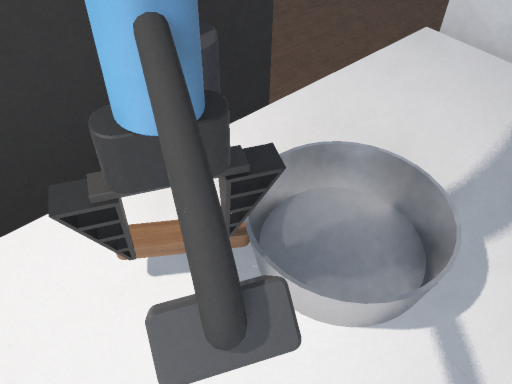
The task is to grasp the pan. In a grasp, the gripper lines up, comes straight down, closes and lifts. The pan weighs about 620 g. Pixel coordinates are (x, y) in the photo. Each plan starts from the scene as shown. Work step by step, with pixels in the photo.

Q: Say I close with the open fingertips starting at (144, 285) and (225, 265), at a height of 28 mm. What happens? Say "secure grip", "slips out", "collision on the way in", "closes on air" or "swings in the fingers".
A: Way in: clear.
Between the pads: nothing. They close 11 mm to the side of it.
Answer: closes on air

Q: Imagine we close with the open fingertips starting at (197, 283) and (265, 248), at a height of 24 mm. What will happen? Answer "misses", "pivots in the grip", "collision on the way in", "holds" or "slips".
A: Way in: clear.
The fingers overlap it by 25 mm from their tips.
Width at the pads: 10 mm
Once gripped, the pads press on it about 15° from head-on.
Weight: about 620 g
Center of mass: (337, 236), 73 mm horizontally from the middle of where it's gripped
That's more twist than the pads can resist.
Answer: pivots in the grip
